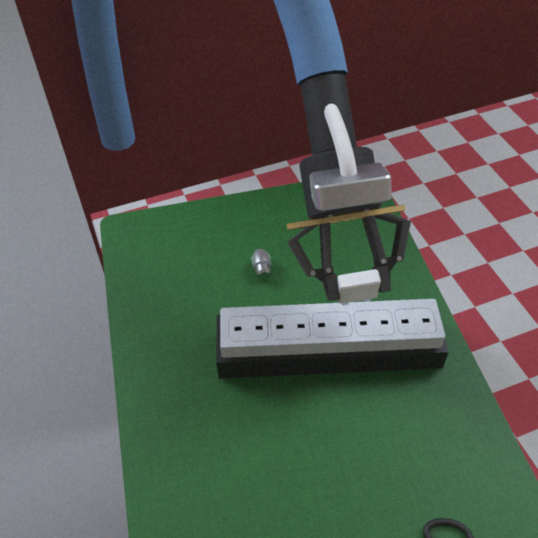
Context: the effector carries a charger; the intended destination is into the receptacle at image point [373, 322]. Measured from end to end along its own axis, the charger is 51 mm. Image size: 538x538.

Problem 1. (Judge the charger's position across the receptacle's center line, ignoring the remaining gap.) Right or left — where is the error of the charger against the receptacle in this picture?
Left

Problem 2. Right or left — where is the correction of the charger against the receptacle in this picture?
Right

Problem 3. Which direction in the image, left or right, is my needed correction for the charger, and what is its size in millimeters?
Right, 21.3 mm

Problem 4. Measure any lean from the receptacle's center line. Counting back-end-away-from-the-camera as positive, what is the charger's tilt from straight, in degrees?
-12 degrees

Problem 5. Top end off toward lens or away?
toward

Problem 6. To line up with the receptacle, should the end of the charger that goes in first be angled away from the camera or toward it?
toward

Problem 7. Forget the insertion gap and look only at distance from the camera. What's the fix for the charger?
Move it away from the camera.

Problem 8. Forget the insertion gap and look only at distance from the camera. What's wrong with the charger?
Too close to the camera.

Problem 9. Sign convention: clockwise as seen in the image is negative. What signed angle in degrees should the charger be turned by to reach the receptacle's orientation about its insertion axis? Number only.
-6

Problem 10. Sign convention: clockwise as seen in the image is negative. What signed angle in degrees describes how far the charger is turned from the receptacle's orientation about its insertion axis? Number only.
6

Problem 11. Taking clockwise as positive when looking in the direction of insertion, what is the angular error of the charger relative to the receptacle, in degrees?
-6°
